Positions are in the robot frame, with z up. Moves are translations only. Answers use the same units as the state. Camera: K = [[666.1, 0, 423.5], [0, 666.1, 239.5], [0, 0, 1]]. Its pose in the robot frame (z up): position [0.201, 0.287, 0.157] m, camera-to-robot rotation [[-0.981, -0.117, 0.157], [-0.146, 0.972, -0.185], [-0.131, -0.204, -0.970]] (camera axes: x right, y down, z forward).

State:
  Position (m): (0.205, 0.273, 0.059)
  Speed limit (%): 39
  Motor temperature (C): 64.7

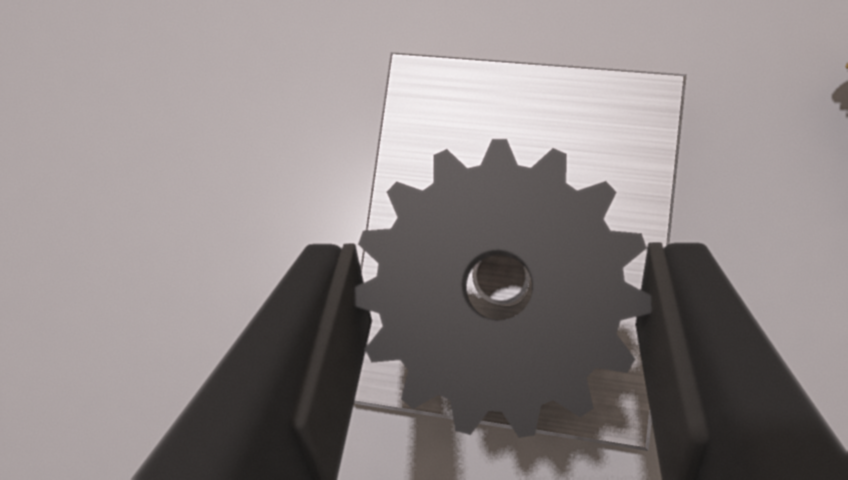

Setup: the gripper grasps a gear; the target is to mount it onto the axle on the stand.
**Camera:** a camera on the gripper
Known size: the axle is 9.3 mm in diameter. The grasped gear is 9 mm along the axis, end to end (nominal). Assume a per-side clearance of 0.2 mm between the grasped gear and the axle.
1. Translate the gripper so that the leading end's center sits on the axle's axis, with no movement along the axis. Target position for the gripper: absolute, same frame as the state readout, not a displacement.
(0.205, 0.271, 0.059)
